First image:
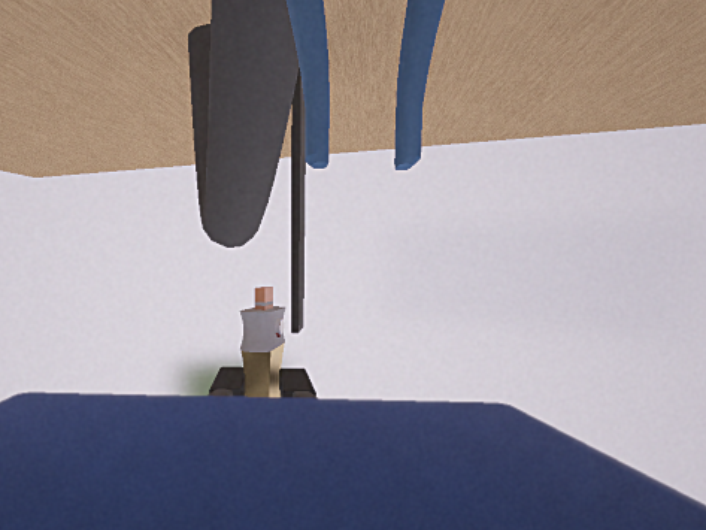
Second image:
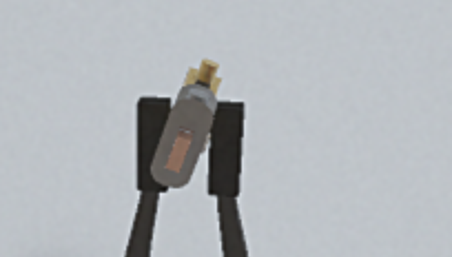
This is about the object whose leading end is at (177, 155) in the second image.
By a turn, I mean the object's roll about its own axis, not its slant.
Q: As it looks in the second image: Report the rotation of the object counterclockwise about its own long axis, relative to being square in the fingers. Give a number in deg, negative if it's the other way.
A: -18

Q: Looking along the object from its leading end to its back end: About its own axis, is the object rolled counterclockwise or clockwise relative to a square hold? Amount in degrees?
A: clockwise, 18 degrees
